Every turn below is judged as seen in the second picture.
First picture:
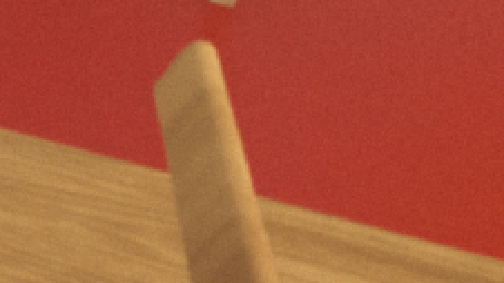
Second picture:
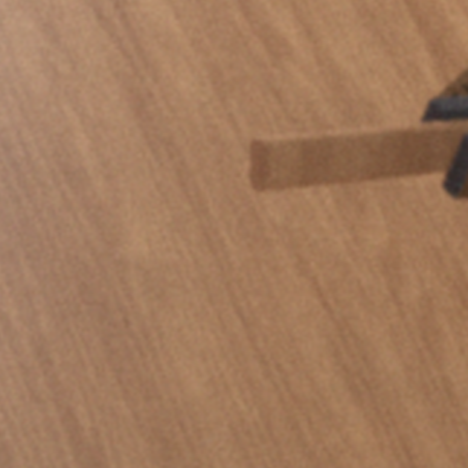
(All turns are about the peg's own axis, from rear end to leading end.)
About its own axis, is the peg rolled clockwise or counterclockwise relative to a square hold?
Counterclockwise
